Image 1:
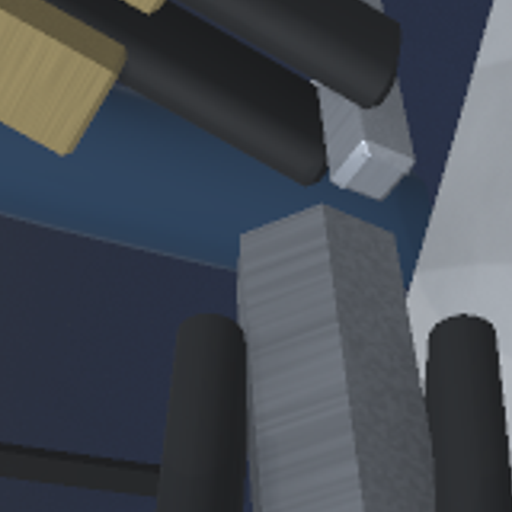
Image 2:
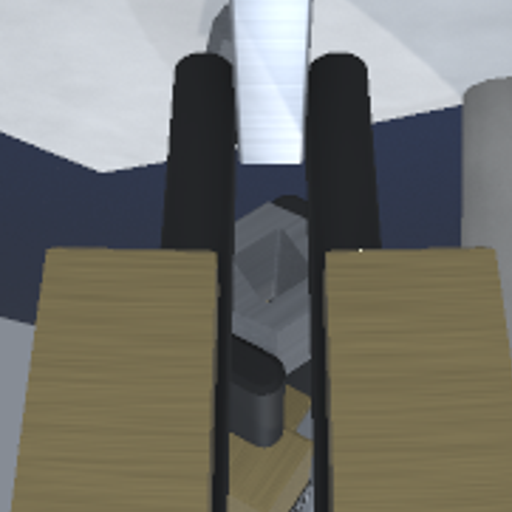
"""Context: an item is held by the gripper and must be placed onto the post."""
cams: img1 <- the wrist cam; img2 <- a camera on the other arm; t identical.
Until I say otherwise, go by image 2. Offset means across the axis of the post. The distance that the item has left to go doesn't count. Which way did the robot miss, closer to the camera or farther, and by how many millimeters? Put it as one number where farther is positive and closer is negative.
-12.7 mm
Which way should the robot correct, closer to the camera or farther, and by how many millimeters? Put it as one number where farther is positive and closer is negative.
+12.7 mm
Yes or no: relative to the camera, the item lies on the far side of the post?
No
